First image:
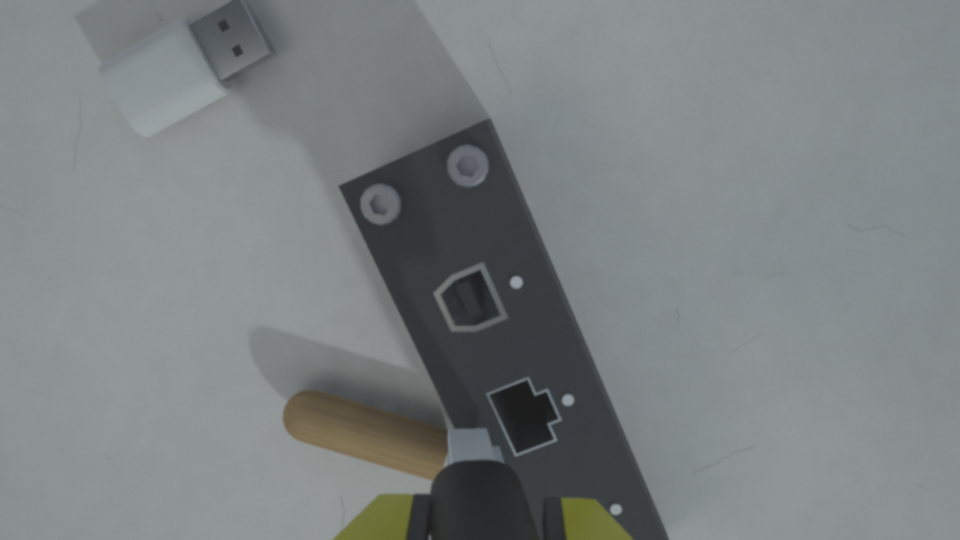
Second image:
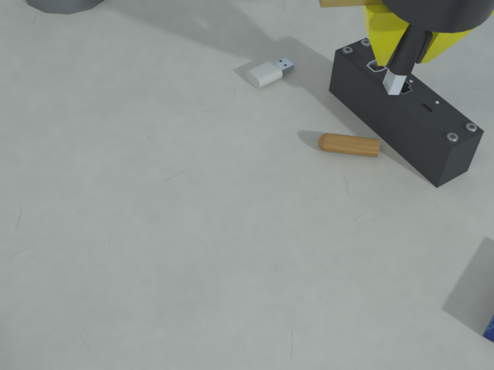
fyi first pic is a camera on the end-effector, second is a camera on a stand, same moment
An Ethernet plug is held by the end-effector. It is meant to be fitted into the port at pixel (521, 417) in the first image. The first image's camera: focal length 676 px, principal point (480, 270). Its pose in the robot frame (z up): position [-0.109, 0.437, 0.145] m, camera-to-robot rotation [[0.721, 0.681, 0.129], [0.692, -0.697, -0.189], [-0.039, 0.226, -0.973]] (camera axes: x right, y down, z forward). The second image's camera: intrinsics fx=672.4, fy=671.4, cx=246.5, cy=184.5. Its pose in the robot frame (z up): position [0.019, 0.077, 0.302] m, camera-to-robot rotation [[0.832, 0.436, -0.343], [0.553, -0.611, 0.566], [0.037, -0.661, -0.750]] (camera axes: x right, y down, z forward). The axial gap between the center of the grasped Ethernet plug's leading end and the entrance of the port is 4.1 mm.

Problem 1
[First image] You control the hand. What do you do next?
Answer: Swing the Ethernet plug's back end 8° to the left and 3° further from the camera, pivoting on its tip. Twist it 25° anticlockwise, as seen from its back end. Shift the Ethernet plug 0.93 cm to the right and 0.65 cm nearer to the camera. Then push it straight in.
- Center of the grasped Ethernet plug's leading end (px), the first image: (466, 460)
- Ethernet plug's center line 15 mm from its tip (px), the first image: (475, 504)
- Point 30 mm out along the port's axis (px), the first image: (526, 516)
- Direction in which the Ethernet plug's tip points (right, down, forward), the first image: [-0.10, -0.17, 0.98]
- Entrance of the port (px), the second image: (400, 86)
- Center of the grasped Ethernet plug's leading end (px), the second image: (390, 89)
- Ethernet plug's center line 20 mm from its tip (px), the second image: (401, 61)
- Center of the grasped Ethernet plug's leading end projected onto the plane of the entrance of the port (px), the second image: (389, 94)
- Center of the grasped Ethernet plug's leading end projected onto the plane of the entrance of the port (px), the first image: (468, 448)
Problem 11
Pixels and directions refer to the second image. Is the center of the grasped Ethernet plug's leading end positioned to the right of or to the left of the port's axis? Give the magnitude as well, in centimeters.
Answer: 0.54 cm left
